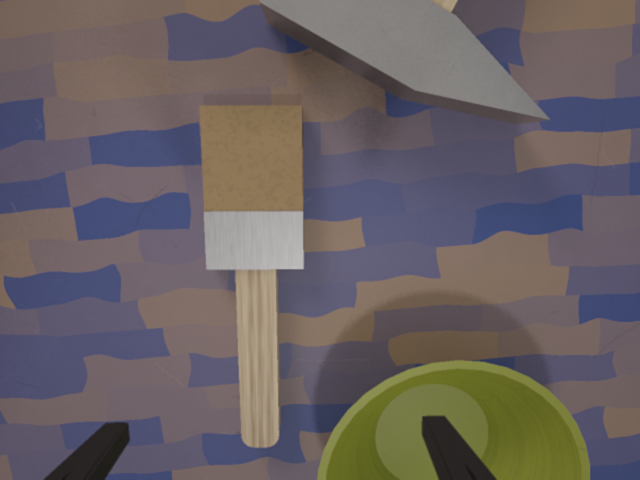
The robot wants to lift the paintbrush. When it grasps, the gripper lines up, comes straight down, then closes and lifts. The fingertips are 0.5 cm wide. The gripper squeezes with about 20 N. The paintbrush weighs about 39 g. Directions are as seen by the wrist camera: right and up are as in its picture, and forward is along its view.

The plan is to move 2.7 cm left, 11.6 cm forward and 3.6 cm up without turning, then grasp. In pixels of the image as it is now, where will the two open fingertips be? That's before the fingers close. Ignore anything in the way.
(171, 254) and (311, 251)

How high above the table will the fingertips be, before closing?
0.3 cm

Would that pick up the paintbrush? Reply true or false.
true

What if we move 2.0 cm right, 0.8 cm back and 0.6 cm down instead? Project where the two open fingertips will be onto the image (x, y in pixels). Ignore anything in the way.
(211, 474) and (525, 467)
